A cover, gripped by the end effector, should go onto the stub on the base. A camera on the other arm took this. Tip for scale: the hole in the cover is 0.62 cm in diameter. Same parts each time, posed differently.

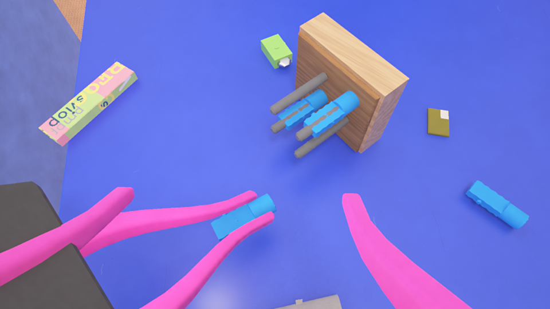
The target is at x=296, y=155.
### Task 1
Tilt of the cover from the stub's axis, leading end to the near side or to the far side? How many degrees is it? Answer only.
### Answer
near side, 1.9°
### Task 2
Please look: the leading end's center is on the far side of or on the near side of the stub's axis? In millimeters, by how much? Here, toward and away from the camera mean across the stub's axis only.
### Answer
near side, 9.9 mm
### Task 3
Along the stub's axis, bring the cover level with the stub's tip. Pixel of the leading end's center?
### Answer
x=313, y=170
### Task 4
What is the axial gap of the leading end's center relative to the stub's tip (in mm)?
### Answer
32.0 mm

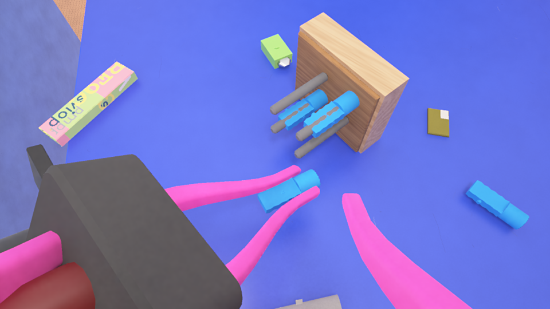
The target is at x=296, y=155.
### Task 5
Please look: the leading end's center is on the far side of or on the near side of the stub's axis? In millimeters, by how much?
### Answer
near side, 12.5 mm
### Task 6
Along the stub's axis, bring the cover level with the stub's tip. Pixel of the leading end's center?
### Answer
x=319, y=174
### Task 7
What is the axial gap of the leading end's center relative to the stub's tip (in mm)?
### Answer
3.2 mm

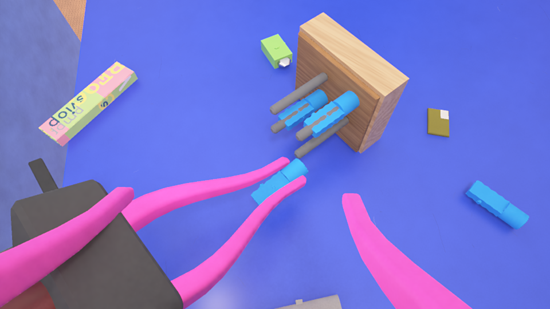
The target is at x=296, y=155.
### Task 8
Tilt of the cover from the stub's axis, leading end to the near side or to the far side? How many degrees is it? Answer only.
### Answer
near side, 5.9°
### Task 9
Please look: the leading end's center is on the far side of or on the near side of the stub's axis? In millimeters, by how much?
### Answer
near side, 7.1 mm
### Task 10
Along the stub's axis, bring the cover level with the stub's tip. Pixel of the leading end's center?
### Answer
x=305, y=162
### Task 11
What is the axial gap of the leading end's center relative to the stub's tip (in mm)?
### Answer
3.0 mm

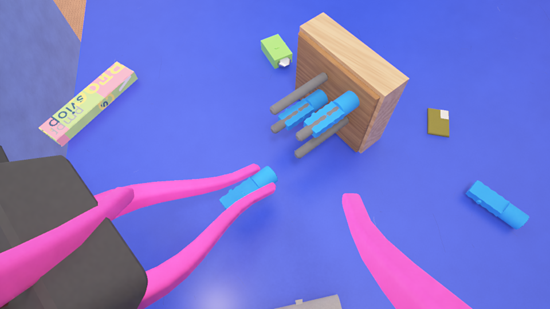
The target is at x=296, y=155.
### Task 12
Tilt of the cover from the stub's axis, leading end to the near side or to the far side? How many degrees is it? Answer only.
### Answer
0.0°
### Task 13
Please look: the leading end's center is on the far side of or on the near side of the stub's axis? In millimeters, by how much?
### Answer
0.0 mm
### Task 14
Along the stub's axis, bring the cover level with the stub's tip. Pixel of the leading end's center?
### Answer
x=296, y=155
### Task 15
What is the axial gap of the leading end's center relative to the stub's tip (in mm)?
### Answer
18.8 mm
